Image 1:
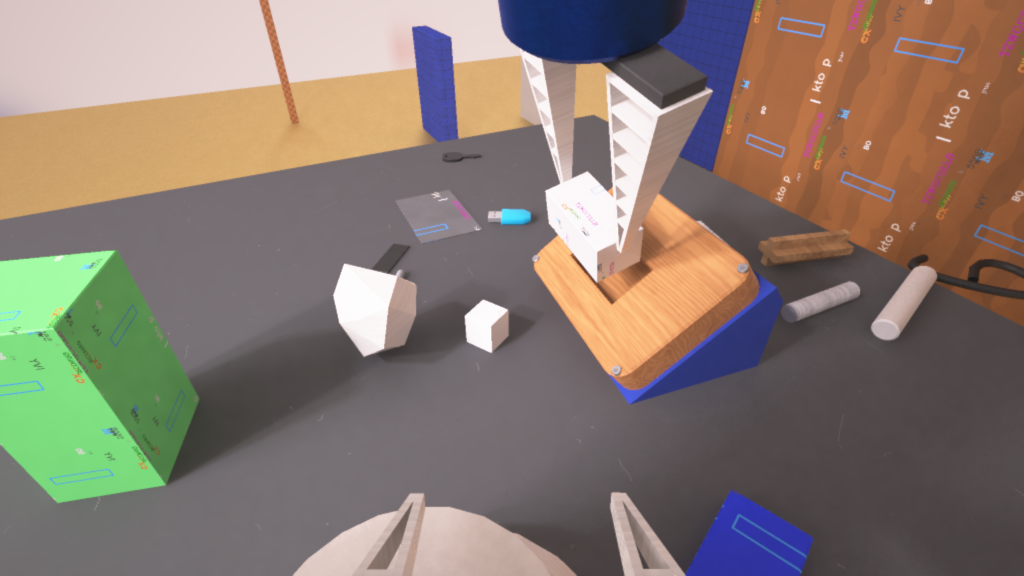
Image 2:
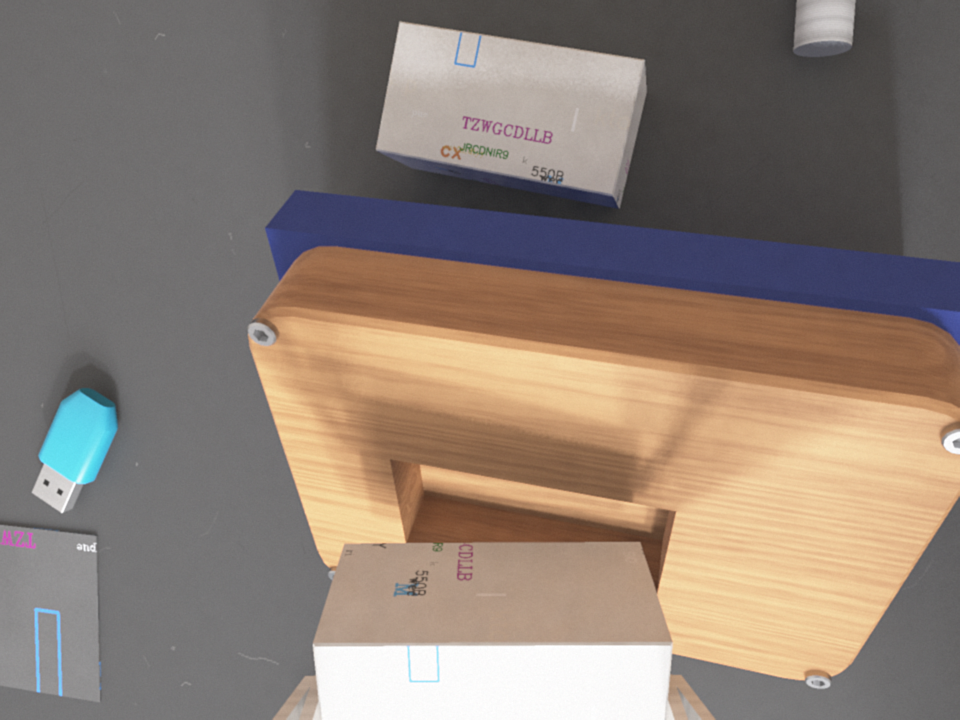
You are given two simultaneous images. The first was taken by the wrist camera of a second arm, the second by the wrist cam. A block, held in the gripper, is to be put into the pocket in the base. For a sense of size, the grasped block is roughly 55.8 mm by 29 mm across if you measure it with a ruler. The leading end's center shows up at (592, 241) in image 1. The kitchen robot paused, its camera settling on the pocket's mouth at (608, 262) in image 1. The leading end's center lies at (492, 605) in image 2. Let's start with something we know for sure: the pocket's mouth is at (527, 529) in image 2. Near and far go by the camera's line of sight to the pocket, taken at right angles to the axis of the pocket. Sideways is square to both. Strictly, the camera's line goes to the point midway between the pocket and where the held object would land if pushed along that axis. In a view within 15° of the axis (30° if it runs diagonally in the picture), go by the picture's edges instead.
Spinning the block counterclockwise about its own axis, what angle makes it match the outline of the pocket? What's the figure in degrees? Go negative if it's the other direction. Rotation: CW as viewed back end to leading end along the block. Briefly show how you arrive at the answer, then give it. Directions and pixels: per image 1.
Across its leading end, its midline runs from (571, 251) to (612, 231)
Matched to the pocket, that would run from (571, 251) to (613, 232)
So it's rolled about 2° counterclockwise
Answer: -2
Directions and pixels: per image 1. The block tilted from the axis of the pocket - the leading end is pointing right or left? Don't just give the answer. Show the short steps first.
Leading end at (592, 241)
20 mm back along its center line: (592, 218)
If it were straight, that would be at (576, 222)
The difference has a component of 14.4 px right
At about 1.76 px/mm, that's 14.4 / 1.76 = 8.2 mm
Its back end leans asin(8.2 / 20) = 24° that way, so its leading end points left
Answer: left
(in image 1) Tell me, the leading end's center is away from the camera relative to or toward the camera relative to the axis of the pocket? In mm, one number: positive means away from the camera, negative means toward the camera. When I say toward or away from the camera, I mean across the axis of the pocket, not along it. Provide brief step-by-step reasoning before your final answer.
Image 1: leading end at (592, 241), pocket at (608, 262)
Image 2: leading end at (492, 605), pocket at (527, 529)
Let g be the gap along the axis, d the offset away from image 1's camera, and s the offset to the right in image 1
s ≈ 0.5 mm
In image 1 it looks 15.6 mm out along the axis: 0.71 g + 0.7 d = 15.6
In image 2 it looks -3.0 mm across the axis (right is positive): -0.99 d - 0.1 s = -3.0
Solving: g = 19.0 mm, d = 3.0 mm
Answer: 3.0
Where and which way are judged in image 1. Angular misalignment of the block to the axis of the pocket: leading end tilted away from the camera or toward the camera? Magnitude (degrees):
away, 14 degrees
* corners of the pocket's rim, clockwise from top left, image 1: (569, 255), (605, 223), (653, 270), (611, 305)
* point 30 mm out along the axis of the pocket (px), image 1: (585, 234)
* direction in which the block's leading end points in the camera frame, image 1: [0.13, 0.58, 0.80]
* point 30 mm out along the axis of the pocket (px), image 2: (493, 662)
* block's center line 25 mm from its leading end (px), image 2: (492, 702)
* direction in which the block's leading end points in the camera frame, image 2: [0.01, -0.34, 0.94]
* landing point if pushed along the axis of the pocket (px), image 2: (513, 524)
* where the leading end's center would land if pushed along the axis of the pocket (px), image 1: (606, 258)
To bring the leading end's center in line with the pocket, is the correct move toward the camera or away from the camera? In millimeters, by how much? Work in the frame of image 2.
away, 0.2 mm
